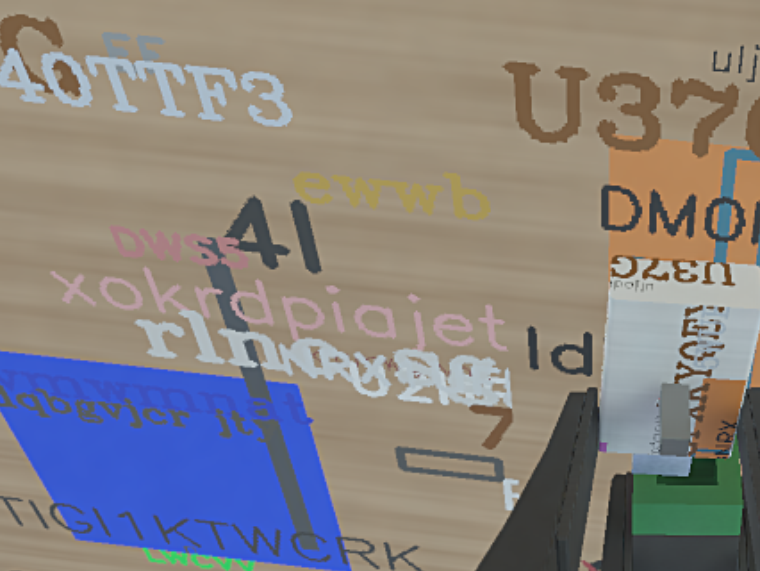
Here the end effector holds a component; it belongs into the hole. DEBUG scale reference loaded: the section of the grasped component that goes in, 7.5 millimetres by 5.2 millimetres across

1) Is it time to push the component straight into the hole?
No. Tilt the component's tail end 5° to the left and 3° further from the camera, pivoting on its leading end. Shift the component 4 mm to the right and 2 mm further from the camera. Then guide it straight in.
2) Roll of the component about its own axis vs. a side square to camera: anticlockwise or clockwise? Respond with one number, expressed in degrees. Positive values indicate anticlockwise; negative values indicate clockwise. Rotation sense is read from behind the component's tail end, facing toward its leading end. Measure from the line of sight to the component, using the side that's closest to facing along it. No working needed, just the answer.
7
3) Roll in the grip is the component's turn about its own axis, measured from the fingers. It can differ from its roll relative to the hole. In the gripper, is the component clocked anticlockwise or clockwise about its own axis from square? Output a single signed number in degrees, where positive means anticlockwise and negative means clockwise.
0
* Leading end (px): (659, 459)
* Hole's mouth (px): (686, 467)
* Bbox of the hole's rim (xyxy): [656, 450, 717, 485]
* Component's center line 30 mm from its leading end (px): (684, 299)
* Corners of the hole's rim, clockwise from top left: (657, 450), (716, 451), (717, 485), (656, 484)
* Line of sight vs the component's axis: 37°
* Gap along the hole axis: 4 mm
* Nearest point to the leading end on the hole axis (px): (688, 447)
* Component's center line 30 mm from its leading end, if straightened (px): (664, 289)
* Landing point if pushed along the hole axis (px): (659, 479)
